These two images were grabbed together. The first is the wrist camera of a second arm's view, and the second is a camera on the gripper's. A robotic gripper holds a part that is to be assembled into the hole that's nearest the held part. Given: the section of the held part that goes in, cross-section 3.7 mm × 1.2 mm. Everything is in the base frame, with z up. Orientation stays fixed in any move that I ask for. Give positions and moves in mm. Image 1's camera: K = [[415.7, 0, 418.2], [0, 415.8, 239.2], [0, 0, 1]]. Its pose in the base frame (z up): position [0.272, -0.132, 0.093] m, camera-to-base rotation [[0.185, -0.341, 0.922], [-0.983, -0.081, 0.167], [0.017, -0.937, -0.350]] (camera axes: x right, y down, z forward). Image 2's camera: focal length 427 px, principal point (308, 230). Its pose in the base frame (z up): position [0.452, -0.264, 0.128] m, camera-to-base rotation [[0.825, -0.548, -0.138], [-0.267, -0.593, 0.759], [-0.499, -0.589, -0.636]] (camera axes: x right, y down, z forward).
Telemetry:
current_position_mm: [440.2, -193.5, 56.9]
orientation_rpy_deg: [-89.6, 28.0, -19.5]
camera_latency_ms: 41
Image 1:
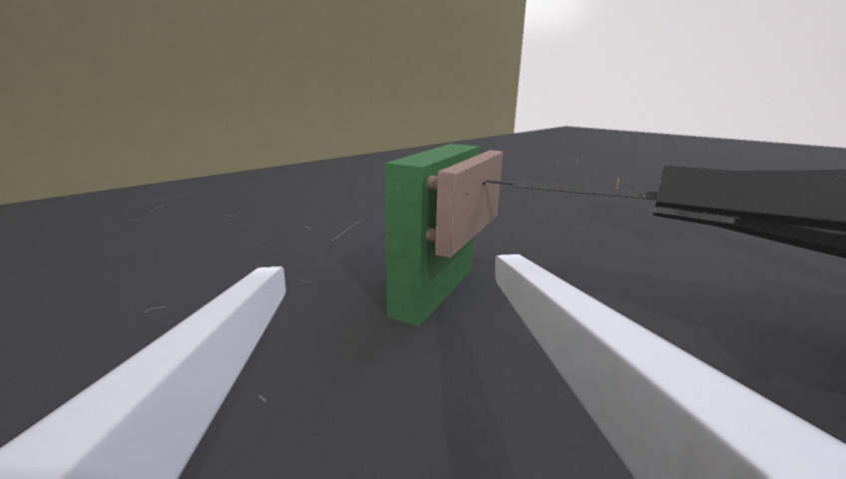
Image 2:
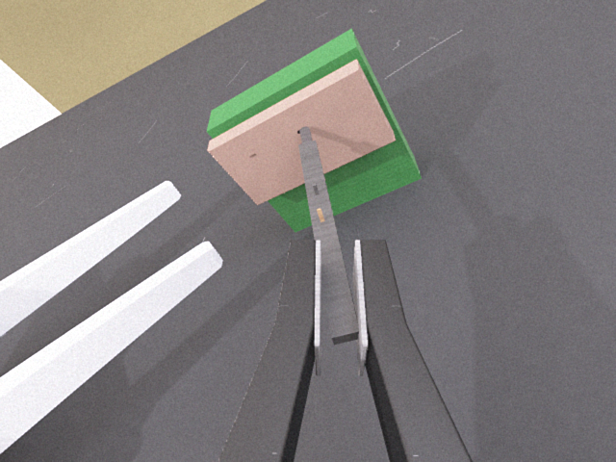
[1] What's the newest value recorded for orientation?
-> [-89.6, 28.0, -19.5]
